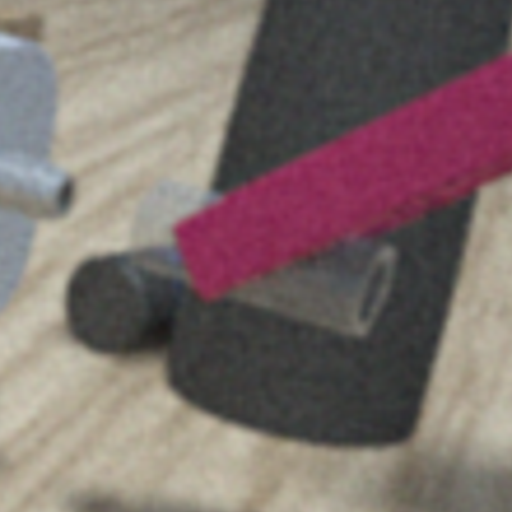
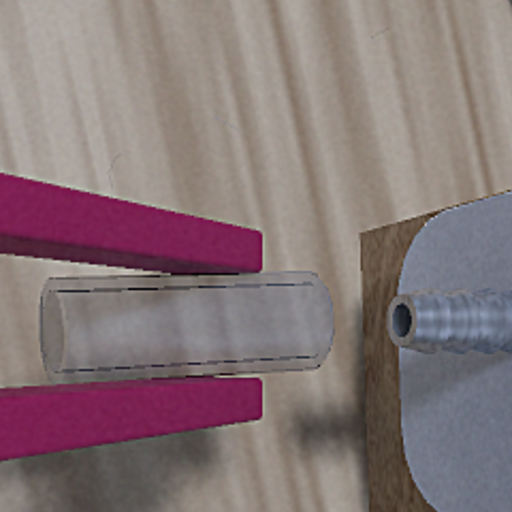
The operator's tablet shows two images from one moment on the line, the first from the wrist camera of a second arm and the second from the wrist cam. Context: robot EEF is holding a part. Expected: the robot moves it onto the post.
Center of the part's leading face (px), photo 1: x=148, y=221
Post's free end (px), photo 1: x=65, y=198
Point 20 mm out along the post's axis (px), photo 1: x=204, y=239
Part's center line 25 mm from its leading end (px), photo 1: x=336, y=279
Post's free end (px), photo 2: x=401, y=320
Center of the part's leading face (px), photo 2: x=310, y=320
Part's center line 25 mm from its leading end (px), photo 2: x=96, y=329
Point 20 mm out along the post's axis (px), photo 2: x=247, y=319
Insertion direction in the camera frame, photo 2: [0.92, 0.00, 0.40]
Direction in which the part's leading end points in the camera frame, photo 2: [0.93, -0.05, 0.38]
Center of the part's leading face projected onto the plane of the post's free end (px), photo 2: x=402, y=321
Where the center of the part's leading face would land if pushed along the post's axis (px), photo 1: x=65, y=197
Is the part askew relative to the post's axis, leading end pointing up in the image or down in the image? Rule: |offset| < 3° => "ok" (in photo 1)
ok
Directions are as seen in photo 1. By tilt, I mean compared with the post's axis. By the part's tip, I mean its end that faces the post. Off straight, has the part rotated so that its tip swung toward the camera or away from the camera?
Toward the camera
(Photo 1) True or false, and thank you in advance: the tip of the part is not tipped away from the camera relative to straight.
True
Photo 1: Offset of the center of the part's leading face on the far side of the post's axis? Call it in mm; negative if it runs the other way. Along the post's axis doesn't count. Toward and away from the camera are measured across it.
0
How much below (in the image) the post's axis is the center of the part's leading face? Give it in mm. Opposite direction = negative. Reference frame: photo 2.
0
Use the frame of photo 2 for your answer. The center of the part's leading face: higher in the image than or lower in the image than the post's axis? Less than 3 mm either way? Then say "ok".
ok
